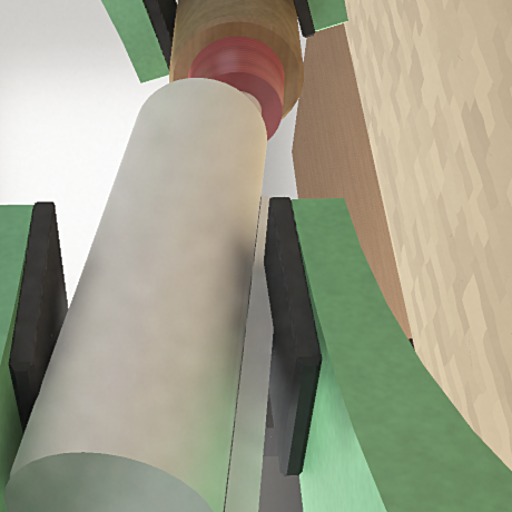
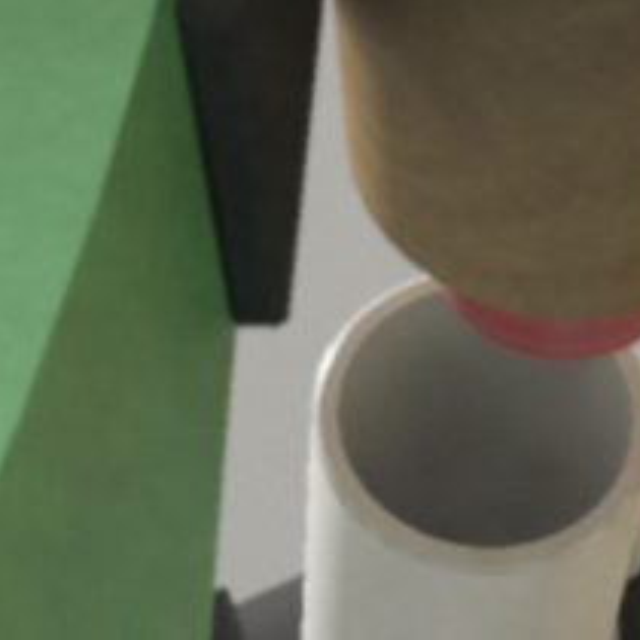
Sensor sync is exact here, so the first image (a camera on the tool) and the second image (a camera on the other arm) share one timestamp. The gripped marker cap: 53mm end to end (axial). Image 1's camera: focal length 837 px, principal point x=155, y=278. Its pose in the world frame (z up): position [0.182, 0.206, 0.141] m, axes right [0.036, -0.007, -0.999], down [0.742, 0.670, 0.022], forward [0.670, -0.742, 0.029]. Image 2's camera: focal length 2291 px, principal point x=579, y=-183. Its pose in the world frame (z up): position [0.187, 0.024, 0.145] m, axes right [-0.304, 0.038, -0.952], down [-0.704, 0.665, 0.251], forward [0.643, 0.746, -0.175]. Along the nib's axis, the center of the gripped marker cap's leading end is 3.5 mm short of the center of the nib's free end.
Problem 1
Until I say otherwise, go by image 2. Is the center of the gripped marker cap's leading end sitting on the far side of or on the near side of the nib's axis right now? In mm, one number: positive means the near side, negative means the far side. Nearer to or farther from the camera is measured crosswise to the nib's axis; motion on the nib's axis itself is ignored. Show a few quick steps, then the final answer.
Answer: Image 2: leading end at x=486, y=410, nib at x=563, y=306
Image 1: leading end at x=200, y=137, nib at x=236, y=137
Let g be the gap along the axis, d the offset away from image 2's camera, and s the offset to the right in image 2
s ≈ -3.5 mm
In image 2 it looks 4.8 mm out along the axis: 0.51 g - 0.86 d - 0.03 s = 4.8
In image 1 it looks -0.1 mm out along the axis: 0.54 g + 0.81 d - 0.22 s = -0.1
Solving: g = 3.5 mm, d = -3.4 mm
Answer: 3.4
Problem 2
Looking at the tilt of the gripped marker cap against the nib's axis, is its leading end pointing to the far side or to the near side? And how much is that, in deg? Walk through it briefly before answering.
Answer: Leading end at x=486, y=410
20 mm back along its center line: x=457, y=616
If it were straight, that would be at x=489, y=597
The difference has a component of 19.1 px to the near side
At about 18.59 px/mm, that's 19.1 / 18.59 = 1.0 mm
Its tail end leans asin(1.0 / 20) = 3° that way, so its leading end points to the far side
Answer: far side, 3°
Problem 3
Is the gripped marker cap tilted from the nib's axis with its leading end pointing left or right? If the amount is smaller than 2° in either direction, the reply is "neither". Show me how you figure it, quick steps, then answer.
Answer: Leading end at x=486, y=410
20 mm back along its center line: x=457, y=616
If it were straight, that would be at x=489, y=597
The difference has a component of 30.9 px left
At about 19.21 px/mm, that's 30.9 / 19.21 = 1.6 mm
Its tail end leans asin(1.6 / 20) = 5° that way, so its leading end points right
Answer: right
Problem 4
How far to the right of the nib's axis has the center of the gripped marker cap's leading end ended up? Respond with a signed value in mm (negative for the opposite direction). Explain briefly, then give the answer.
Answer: Leading end at x=486, y=410, nib at x=563, y=306
Gap along the axis ≈ 3.5 mm
Pushed straight on, it lands at x=485, y=372
Its miss has a component of 77.4 px left
Scale that way ≈ 22.1 px/mm
Offset = 77.4 / 22.1 = 3.5 mm
Answer: -3.5
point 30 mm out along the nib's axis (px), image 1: x=236, y=305
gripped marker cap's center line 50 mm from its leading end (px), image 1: x=118, y=485
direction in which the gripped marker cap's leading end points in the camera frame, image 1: [0.16, -0.65, 0.75]
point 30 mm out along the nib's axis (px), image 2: x=554, y=589
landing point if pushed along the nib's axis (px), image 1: x=201, y=121
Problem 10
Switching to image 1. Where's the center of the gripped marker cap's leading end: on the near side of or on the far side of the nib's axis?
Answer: near side
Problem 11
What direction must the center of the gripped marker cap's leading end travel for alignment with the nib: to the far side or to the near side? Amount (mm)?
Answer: far side, 2.1 mm
